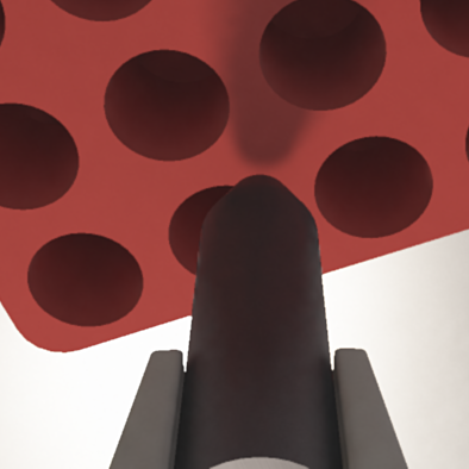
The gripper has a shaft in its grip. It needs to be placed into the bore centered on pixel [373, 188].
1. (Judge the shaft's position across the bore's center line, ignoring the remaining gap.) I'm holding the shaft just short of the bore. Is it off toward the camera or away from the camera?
It's off toward the camera.
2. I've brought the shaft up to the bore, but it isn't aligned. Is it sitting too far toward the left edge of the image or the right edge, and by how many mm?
The left edge, 27 mm
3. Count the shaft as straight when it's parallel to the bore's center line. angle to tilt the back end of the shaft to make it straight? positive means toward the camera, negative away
-2.2°
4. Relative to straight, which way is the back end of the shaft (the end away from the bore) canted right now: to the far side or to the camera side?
Camera side
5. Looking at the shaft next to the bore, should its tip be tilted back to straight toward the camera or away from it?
Its tip should be tilted back toward the camera.
